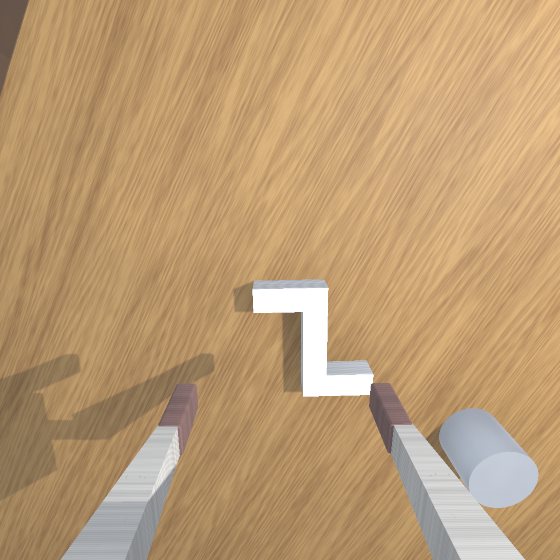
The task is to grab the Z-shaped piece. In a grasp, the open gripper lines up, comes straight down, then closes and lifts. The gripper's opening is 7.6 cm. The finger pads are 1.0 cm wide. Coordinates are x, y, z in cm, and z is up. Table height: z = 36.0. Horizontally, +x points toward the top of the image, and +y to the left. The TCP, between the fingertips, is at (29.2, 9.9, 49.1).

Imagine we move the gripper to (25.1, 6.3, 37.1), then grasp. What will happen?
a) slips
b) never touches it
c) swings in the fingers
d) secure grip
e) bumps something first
d

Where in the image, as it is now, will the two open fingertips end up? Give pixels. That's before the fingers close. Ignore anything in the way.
(276, 352) and (373, 352)
